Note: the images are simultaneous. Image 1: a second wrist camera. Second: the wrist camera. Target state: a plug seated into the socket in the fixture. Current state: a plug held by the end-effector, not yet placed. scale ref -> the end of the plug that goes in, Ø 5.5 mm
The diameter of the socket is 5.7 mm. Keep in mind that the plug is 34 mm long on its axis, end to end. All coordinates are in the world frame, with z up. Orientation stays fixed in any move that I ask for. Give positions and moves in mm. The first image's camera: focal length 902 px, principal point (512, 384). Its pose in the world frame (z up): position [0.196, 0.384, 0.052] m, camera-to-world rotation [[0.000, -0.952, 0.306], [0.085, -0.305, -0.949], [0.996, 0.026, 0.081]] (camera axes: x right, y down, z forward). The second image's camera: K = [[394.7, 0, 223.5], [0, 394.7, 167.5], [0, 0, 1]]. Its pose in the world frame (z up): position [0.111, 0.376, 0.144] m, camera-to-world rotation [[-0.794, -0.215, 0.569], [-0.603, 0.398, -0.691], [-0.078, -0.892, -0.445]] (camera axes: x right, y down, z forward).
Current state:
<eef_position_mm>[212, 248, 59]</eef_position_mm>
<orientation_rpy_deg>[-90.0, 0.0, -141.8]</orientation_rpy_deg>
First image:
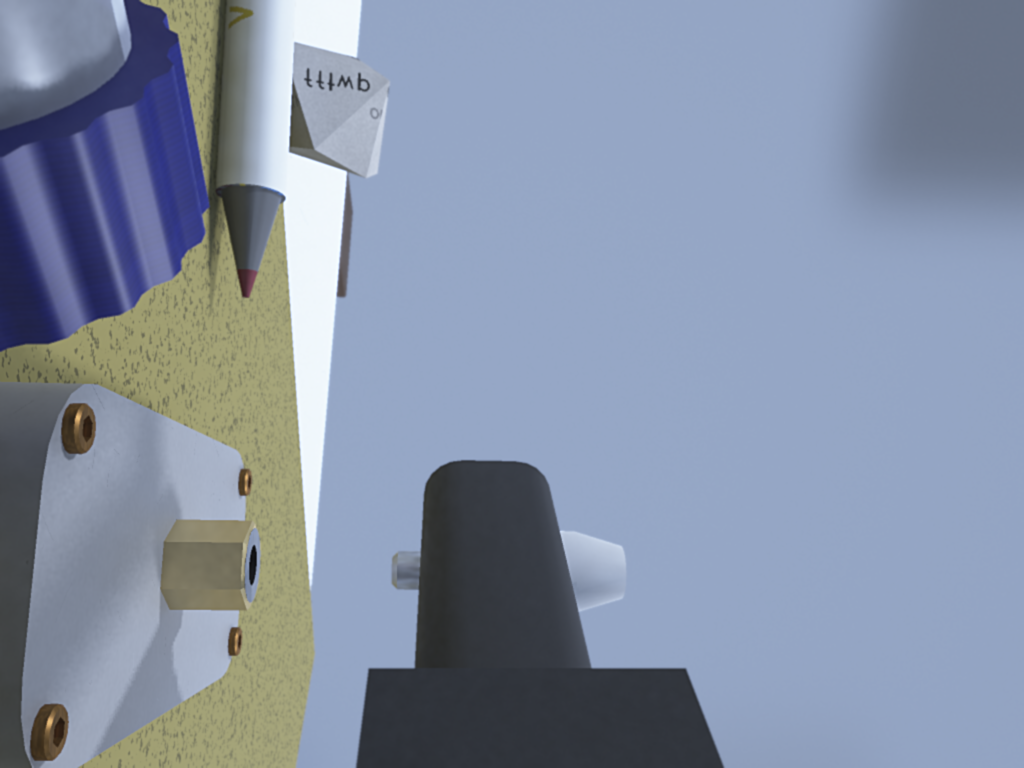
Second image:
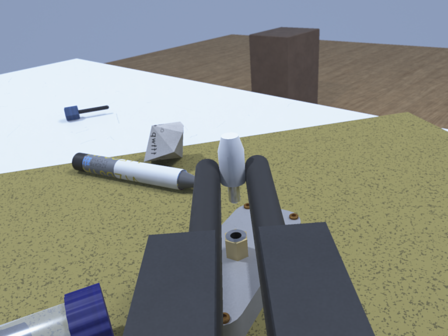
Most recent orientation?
[-90.0, 0.0, -141.8]

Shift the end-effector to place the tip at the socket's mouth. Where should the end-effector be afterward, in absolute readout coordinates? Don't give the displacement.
[212, 249, 39]
